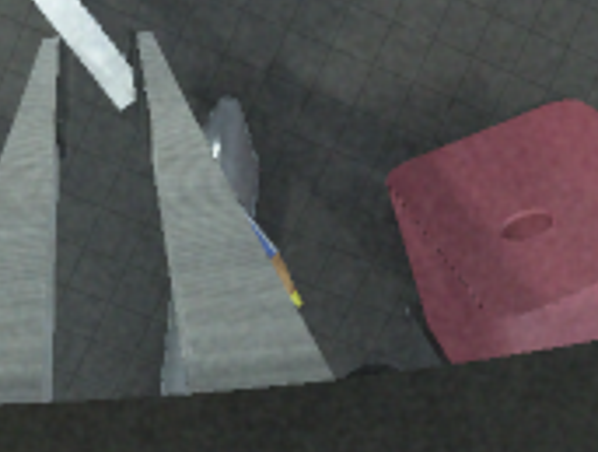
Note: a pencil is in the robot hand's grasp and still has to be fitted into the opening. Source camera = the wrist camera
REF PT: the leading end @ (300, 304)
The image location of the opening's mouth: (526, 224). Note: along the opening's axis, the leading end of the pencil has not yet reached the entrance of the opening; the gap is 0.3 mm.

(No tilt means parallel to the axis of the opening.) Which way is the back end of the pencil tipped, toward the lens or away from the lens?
Away from the lens

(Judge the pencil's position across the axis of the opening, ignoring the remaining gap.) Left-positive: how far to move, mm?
-43.8 mm

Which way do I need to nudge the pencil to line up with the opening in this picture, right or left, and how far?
Right, 43.8 mm

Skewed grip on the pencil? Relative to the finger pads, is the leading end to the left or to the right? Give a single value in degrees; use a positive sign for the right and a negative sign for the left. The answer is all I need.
35

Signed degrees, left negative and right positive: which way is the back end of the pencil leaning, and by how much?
-20°

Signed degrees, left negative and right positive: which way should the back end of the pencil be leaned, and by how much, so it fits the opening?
+20°
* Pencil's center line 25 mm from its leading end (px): (217, 201)
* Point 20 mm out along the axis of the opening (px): (501, 126)
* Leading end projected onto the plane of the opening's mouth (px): (300, 306)
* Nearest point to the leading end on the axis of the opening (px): (526, 222)
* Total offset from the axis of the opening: 44.0 mm
